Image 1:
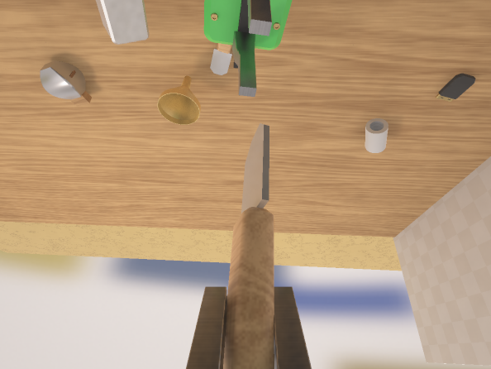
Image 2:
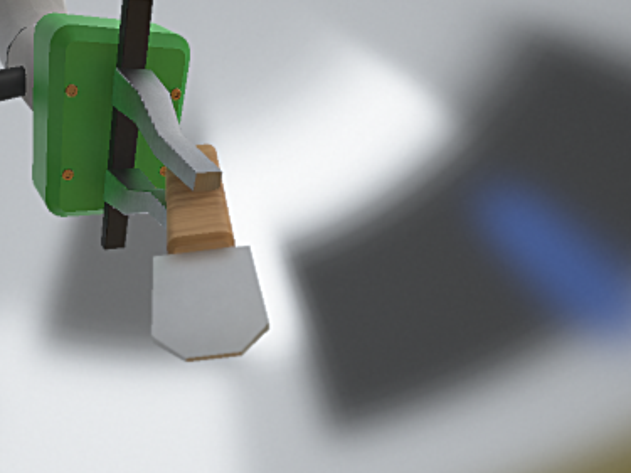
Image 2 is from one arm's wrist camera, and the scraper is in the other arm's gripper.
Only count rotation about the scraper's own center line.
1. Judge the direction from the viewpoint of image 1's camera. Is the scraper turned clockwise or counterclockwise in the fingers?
Clockwise
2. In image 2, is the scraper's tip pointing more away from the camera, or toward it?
Toward
